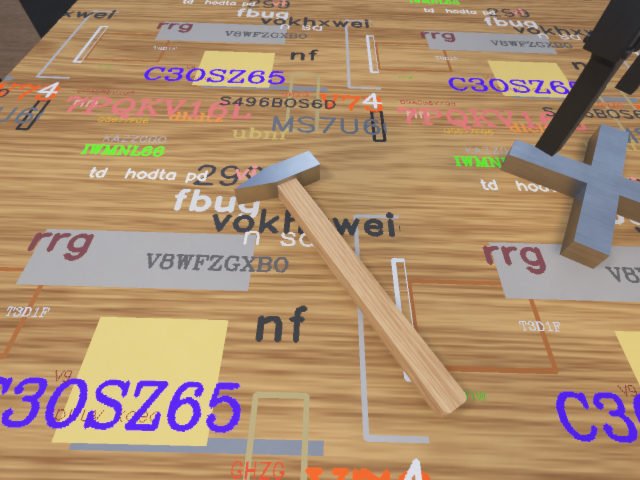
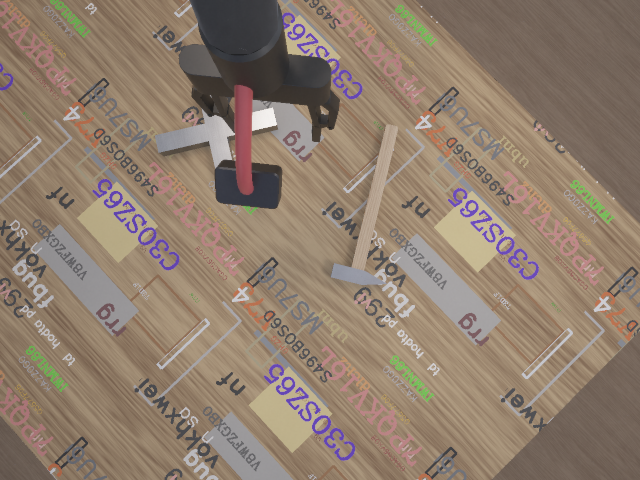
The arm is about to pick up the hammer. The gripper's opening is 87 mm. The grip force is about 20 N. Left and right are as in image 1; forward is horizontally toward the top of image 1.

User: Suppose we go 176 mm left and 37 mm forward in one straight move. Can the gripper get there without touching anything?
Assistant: Yes
